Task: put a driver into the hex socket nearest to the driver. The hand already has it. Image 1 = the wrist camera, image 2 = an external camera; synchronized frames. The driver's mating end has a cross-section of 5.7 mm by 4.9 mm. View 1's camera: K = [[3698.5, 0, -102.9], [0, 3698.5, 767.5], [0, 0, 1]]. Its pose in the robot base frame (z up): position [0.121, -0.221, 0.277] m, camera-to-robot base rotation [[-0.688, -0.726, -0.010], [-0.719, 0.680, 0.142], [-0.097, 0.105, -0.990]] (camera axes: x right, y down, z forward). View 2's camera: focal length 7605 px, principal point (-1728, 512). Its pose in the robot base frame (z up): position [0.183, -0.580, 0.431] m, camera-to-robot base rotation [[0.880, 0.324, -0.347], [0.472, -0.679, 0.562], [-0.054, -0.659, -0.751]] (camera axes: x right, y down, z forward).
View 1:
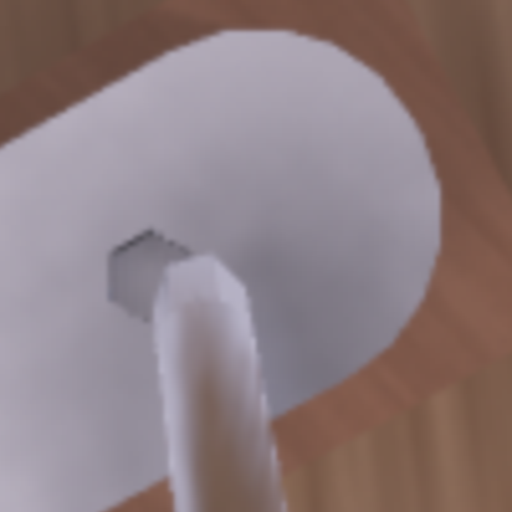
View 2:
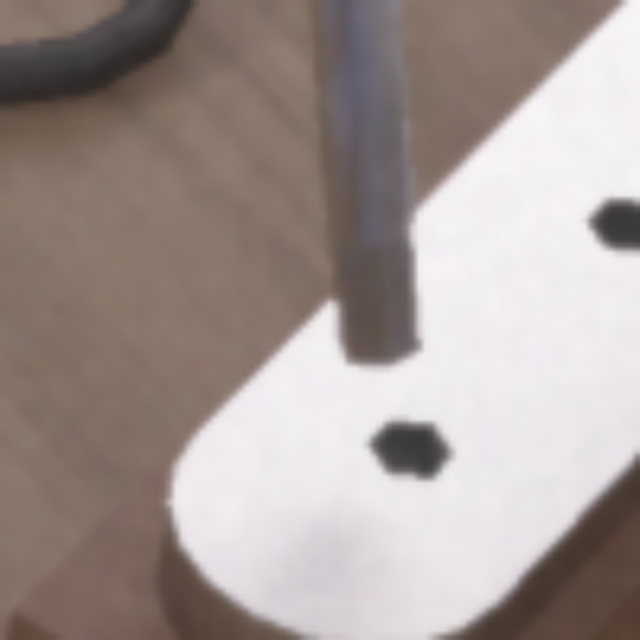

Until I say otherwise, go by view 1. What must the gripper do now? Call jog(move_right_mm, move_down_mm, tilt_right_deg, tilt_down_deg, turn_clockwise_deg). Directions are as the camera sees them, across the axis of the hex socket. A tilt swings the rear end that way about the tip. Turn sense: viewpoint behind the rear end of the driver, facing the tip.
jog(-3.2, -1.4, -4, -18, -14)
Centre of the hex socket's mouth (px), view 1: (150, 276)
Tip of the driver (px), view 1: (198, 295)
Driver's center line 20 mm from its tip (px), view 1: (214, 401)
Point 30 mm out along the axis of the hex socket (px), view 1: (134, 261)
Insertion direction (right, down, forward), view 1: [0.10, -0.10, 0.99]
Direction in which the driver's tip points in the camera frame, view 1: [0.03, -0.41, 0.91]
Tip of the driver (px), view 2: (379, 350)
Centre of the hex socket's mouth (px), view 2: (410, 449)
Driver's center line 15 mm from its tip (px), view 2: (365, 158)
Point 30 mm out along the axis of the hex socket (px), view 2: (484, 139)
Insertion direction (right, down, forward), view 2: [0.05, 0.66, 0.75]
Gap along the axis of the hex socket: 9.6 mm
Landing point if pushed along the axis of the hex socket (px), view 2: (357, 447)
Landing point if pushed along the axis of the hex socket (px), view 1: (201, 299)
